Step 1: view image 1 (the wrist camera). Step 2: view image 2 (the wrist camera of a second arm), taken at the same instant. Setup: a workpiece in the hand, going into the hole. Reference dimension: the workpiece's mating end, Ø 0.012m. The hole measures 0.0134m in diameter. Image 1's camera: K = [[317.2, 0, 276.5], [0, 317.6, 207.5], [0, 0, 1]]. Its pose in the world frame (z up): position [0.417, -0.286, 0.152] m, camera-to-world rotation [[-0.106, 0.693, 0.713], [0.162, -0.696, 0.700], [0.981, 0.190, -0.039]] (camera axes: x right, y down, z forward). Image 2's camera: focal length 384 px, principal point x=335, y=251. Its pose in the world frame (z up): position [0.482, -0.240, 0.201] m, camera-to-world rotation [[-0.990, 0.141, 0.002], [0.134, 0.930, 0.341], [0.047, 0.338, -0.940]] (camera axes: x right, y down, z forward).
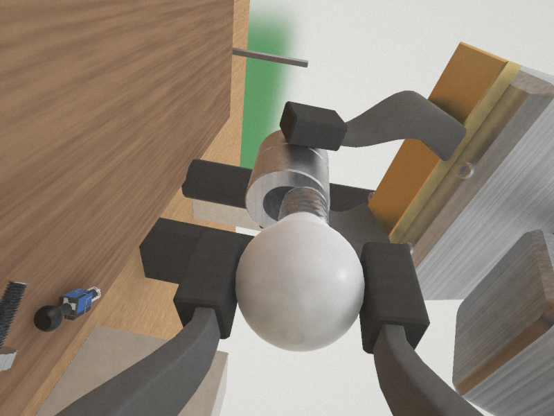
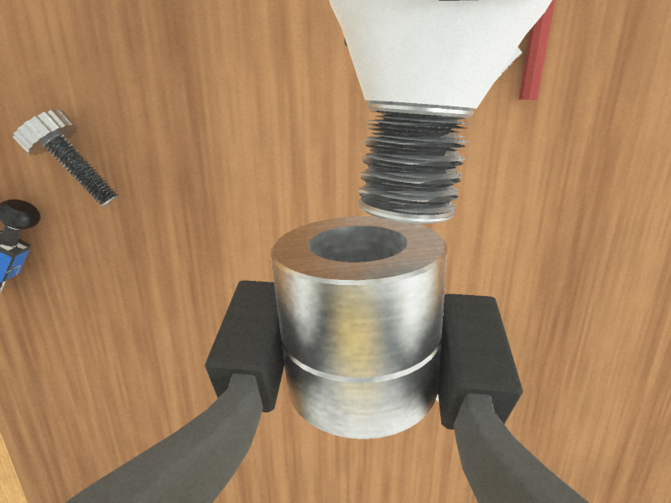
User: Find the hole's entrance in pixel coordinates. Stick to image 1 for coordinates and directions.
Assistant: x=286, y=205
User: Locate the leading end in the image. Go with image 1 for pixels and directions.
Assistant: x=304, y=205
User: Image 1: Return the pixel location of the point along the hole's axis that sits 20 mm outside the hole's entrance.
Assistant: x=279, y=261
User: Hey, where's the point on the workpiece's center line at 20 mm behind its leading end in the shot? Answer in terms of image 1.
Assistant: x=300, y=259
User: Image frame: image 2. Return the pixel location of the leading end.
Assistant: x=404, y=210
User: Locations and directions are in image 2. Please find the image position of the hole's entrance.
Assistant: x=357, y=241
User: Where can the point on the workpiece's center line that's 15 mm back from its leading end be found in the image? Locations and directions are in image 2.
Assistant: x=423, y=74
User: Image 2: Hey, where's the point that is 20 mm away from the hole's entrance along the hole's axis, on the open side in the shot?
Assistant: x=352, y=81
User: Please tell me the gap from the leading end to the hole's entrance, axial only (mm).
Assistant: 5.4
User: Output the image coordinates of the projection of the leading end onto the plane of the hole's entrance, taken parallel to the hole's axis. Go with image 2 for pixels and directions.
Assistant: x=403, y=251
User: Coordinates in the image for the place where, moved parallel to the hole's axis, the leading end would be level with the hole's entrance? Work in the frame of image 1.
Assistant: x=305, y=192
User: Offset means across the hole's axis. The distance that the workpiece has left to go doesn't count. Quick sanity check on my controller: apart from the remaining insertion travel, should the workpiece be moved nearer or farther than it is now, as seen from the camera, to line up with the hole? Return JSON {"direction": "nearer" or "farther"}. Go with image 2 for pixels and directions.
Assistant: {"direction": "farther"}
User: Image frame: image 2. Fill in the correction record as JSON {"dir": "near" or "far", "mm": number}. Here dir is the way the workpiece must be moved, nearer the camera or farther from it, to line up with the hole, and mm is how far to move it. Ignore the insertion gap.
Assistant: {"dir": "far", "mm": 3.3}
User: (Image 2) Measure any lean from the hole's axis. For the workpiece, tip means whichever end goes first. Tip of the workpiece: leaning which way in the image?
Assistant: Left
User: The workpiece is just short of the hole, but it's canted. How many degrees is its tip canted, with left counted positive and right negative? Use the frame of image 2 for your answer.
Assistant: +6.7°
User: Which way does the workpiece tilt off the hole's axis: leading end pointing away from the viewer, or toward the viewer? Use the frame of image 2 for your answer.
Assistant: toward
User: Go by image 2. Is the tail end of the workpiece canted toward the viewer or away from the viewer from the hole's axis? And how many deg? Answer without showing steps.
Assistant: 2.4° away
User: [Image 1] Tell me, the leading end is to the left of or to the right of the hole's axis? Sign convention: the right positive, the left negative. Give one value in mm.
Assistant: 4.7
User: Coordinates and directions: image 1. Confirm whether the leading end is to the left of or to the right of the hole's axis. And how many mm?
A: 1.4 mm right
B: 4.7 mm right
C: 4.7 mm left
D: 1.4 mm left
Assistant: B
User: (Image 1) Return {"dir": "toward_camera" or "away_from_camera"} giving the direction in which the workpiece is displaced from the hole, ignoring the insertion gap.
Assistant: {"dir": "toward_camera"}
